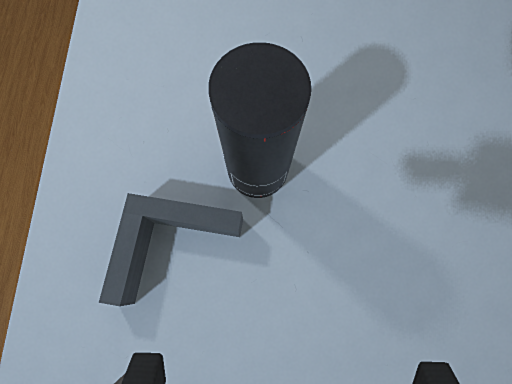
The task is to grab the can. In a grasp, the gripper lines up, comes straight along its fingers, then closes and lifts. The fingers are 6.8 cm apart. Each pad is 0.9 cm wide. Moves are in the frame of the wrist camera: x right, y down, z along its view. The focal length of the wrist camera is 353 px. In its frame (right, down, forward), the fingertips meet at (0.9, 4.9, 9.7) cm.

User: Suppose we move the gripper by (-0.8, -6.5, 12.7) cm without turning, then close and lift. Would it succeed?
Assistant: No

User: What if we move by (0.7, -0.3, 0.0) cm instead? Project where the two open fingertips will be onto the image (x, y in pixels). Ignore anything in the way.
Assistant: (190, 356) and (439, 363)

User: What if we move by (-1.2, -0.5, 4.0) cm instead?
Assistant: (161, 303) and (337, 308)
